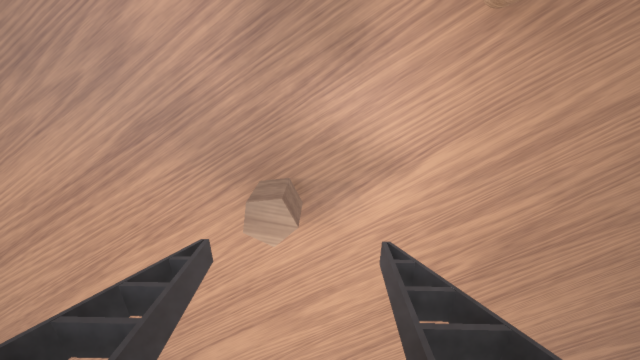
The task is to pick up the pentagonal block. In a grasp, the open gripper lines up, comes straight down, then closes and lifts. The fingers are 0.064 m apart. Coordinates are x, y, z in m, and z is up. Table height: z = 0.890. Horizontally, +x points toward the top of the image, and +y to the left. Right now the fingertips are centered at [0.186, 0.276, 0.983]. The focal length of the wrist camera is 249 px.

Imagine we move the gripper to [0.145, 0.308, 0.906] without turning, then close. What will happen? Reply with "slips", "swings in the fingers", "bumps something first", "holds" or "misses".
slips
